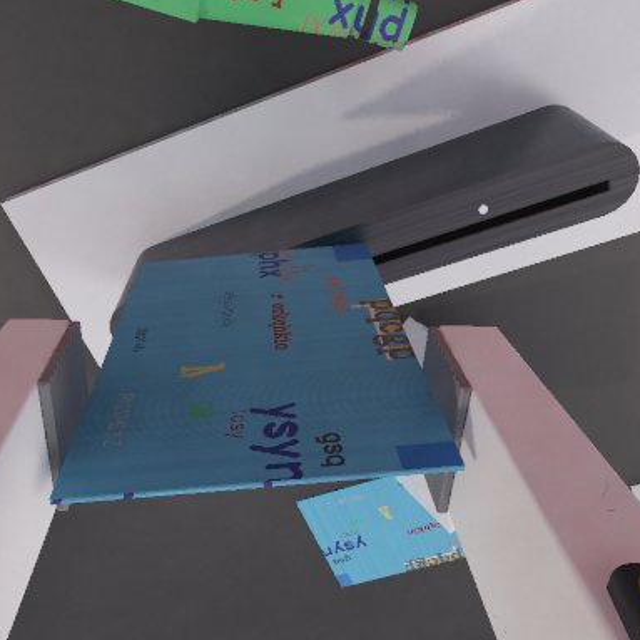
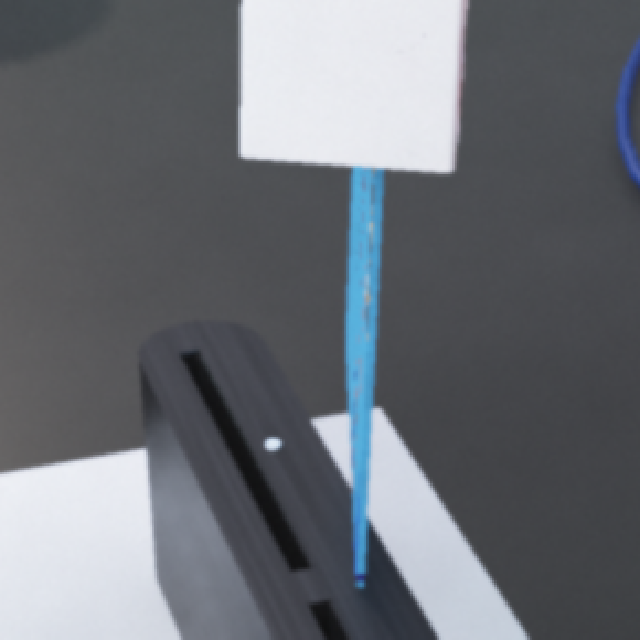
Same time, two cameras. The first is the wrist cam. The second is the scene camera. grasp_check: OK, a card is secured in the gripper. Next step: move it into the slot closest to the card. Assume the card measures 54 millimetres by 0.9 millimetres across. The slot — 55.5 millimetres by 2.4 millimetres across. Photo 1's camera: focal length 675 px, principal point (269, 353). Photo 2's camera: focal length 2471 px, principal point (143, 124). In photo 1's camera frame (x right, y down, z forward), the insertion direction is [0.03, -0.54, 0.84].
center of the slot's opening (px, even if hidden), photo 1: (242, 304)
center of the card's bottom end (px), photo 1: (253, 254)
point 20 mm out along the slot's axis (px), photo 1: (237, 346)
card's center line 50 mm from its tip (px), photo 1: (254, 353)
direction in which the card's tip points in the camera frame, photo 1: [-0.02, -0.48, 0.88]
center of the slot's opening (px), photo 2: (240, 451)
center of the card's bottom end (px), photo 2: (354, 454)
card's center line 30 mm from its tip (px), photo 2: (363, 245)
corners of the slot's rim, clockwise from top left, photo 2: (180, 353), (197, 350), (311, 566), (292, 570)
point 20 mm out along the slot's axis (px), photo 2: (232, 312)
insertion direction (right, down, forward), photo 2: [0.07, 0.92, 0.40]
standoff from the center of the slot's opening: 1.7 mm
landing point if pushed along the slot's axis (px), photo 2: (354, 466)
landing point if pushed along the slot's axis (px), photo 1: (253, 251)
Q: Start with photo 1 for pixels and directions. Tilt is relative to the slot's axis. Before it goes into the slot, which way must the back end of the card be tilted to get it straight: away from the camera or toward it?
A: The back end must be tilted 4° away from the camera.
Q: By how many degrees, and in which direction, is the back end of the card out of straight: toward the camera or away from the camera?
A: 4°, toward the camera
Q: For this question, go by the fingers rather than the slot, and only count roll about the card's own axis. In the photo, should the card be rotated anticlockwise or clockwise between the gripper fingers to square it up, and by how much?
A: It should be rotated 7° clockwise between the fingers.
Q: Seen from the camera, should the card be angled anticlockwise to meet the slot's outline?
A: Yes
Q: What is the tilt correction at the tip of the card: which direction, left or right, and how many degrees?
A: Right, 2°
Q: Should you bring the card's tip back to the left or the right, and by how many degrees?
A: The right, 2°
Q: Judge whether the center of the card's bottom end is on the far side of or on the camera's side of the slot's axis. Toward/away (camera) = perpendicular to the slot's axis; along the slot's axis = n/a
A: camera's side
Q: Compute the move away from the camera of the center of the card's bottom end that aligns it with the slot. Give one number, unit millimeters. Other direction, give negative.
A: 14.9
